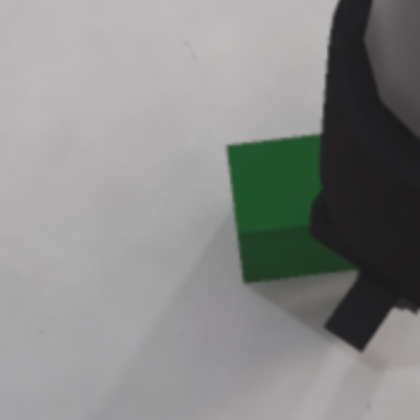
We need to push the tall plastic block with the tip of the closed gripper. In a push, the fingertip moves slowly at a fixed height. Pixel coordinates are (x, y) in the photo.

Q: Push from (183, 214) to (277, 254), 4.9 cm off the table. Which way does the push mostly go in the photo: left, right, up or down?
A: right

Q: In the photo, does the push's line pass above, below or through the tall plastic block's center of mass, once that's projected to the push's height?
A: Below it

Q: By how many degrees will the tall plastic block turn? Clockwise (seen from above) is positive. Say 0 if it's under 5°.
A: -33
